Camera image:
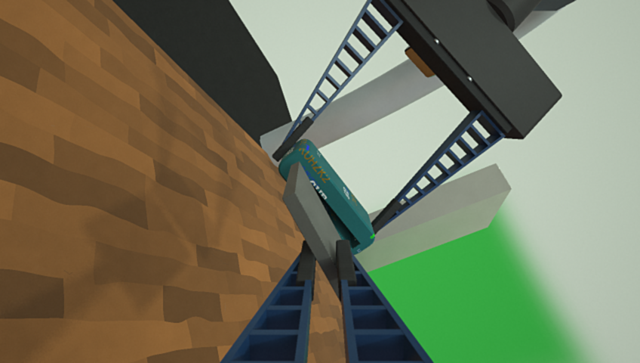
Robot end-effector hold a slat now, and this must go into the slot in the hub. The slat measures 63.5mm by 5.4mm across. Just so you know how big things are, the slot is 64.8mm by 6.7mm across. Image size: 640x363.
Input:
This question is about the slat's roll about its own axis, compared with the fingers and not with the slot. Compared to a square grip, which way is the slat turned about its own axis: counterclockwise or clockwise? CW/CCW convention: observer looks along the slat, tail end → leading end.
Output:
counterclockwise

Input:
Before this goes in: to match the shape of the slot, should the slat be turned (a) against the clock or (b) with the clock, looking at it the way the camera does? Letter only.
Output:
a

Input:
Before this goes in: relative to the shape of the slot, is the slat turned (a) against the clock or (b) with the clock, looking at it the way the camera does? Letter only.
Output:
b

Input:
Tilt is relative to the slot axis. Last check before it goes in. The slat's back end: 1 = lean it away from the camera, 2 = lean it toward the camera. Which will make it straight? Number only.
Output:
1

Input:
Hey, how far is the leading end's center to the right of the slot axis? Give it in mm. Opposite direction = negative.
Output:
-3.6

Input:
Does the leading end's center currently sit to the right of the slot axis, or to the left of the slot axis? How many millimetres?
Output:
3.6 mm left

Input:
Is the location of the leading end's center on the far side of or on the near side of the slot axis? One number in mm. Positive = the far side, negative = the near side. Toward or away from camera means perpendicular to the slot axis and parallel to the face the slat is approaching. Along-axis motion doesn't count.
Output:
-4.8

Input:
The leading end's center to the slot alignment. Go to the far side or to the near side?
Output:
far side

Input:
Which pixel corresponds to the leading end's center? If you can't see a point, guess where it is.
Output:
(320, 209)

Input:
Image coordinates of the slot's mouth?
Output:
(326, 209)

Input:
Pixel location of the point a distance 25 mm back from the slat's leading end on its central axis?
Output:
(322, 223)

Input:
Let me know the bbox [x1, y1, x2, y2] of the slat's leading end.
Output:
[291, 161, 347, 255]

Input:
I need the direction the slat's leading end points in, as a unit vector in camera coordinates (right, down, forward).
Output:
[-0.05, -0.20, 0.98]

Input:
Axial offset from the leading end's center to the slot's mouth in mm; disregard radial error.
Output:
11.8 mm

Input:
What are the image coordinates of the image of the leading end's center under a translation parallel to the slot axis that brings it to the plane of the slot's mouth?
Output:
(320, 202)

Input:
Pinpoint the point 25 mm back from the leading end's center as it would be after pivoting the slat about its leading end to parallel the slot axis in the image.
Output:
(319, 227)

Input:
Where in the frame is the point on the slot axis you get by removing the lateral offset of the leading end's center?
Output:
(326, 217)
